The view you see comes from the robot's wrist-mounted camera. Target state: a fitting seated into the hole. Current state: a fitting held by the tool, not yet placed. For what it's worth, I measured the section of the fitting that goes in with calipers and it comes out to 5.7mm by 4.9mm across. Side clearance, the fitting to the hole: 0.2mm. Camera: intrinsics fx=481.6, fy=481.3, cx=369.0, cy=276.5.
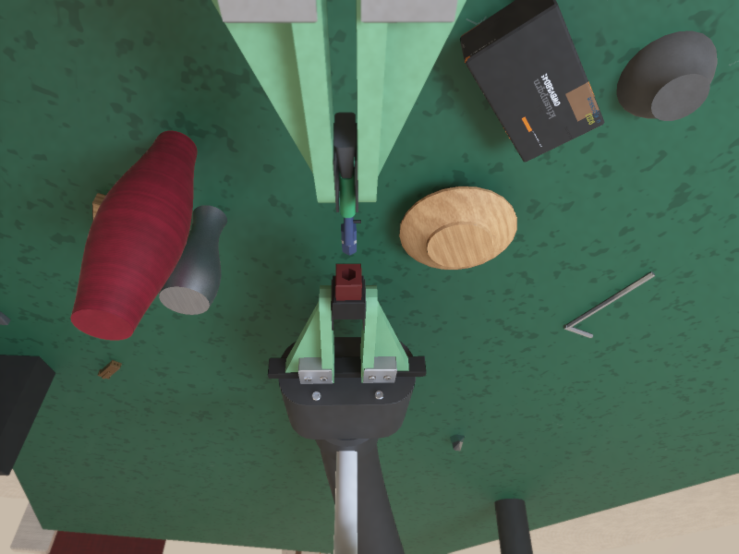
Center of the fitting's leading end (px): (349, 250)
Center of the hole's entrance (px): (348, 274)
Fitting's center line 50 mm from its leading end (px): (345, 134)
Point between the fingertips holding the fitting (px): (347, 193)
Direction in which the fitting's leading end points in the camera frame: [-0.01, 0.55, 0.83]
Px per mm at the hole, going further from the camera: 2.1
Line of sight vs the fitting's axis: 37°
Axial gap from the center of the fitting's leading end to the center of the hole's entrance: 26 mm
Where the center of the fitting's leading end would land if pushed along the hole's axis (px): (349, 291)
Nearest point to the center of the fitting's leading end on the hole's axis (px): (349, 232)
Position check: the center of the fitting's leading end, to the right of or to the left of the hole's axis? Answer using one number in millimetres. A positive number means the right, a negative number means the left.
0
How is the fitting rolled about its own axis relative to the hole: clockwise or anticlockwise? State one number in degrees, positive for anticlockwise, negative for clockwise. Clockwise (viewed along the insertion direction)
0
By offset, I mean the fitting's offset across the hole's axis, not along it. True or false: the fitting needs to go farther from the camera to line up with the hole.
True
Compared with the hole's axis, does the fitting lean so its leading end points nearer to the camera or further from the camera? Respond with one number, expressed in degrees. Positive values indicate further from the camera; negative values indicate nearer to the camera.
1
